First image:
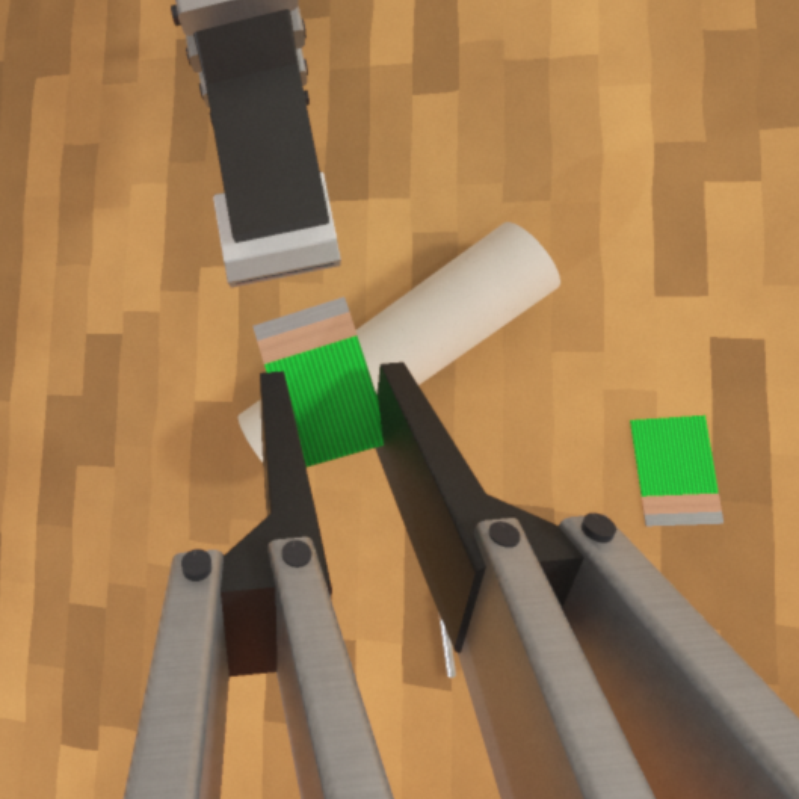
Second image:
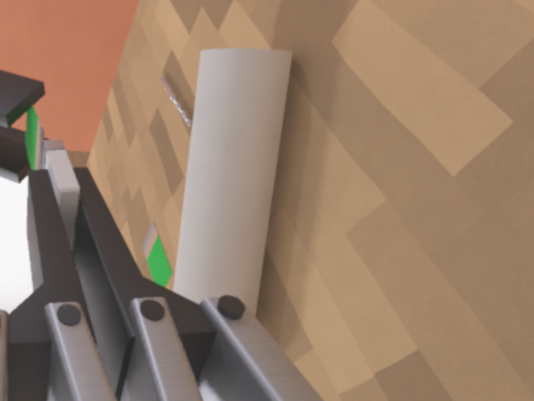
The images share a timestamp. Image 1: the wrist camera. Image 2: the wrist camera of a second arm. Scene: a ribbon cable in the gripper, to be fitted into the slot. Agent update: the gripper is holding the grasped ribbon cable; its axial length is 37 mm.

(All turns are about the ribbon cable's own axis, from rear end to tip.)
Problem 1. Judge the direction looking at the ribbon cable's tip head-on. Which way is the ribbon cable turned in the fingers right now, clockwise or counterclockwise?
Clockwise
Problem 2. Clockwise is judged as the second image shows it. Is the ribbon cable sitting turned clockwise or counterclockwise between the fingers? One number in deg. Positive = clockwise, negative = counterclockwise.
+12
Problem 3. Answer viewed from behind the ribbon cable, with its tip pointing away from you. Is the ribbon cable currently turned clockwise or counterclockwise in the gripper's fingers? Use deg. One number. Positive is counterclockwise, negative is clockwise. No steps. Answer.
+12
